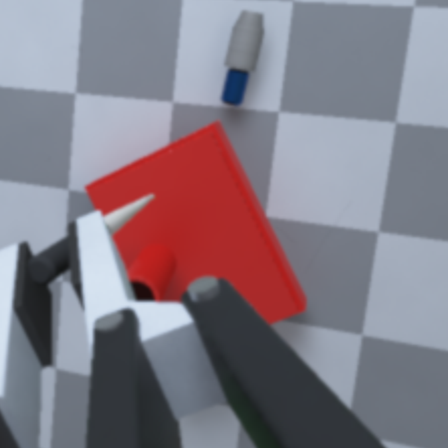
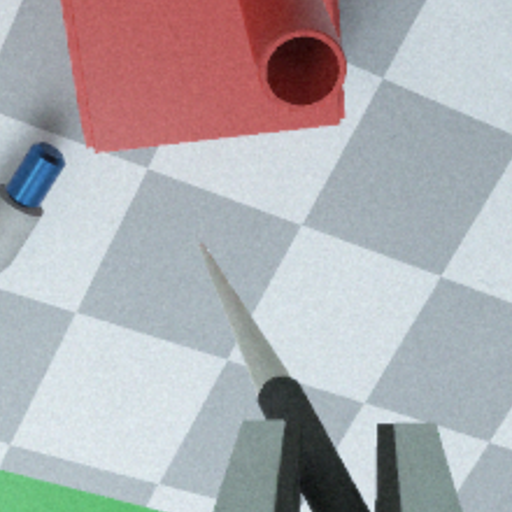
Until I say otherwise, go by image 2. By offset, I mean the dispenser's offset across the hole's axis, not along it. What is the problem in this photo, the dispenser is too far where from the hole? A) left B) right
A
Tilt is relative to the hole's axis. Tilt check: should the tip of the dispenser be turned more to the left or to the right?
right
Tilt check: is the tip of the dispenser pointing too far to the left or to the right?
left
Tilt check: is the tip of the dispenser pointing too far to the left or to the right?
left
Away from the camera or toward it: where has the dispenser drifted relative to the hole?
Away from it
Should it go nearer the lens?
Yes
